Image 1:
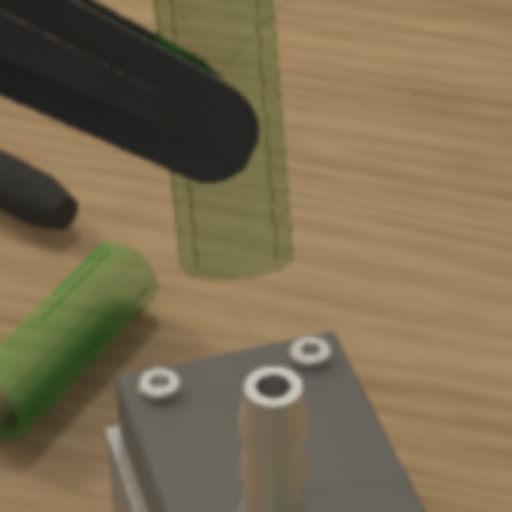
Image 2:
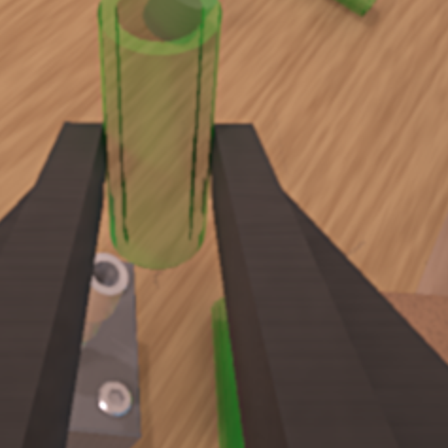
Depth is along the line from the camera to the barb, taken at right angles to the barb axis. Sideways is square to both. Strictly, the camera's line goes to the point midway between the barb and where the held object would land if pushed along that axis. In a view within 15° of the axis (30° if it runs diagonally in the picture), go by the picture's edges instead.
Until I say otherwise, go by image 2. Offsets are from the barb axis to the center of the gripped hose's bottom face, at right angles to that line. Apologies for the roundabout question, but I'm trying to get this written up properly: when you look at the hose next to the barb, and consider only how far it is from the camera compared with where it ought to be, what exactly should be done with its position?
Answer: Move it farther from the camera
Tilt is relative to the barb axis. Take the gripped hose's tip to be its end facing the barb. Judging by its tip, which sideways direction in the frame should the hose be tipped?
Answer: Left
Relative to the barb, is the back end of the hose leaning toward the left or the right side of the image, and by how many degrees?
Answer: Toward the left side, 20.4 degrees
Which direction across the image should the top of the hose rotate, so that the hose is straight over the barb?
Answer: Right
